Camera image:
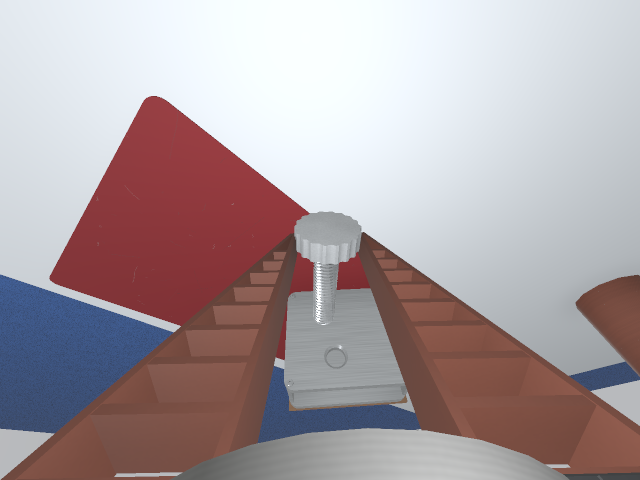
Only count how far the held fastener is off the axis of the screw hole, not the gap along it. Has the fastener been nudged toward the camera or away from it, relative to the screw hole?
Away from it

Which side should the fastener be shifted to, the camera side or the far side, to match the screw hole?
The camera side, 3.9 mm.

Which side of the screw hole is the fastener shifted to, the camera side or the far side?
The far side, 3.9 mm.

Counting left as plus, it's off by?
11.4 mm

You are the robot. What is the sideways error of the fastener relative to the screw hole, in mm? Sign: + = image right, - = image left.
-11.4 mm

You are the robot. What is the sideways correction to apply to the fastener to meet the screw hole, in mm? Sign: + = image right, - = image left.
+11.4 mm

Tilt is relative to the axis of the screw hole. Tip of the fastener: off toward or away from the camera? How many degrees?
Toward, 9°

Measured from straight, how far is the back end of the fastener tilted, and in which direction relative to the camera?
9°, away from the camera

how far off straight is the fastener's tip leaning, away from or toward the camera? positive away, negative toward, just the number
-9°

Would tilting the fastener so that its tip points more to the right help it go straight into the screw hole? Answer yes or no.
yes

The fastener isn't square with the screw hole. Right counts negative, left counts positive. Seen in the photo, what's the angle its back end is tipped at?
-2°
